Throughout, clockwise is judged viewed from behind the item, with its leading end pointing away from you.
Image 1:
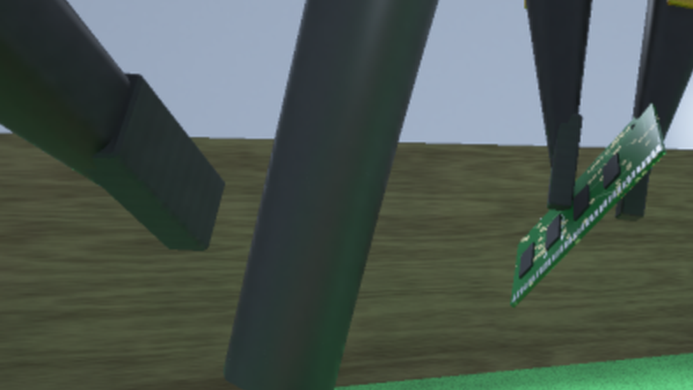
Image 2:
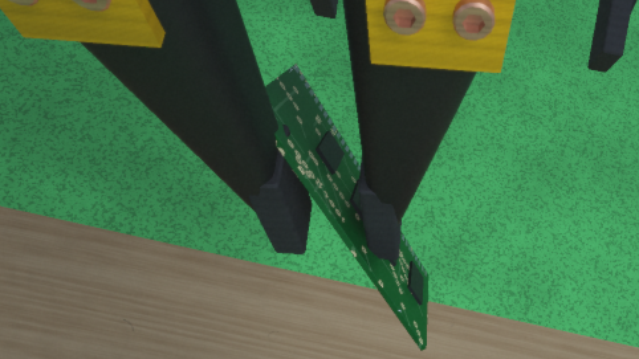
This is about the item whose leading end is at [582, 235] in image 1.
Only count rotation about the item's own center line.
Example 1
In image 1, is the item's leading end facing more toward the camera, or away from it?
Toward
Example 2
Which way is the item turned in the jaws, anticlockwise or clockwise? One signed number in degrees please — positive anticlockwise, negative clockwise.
32
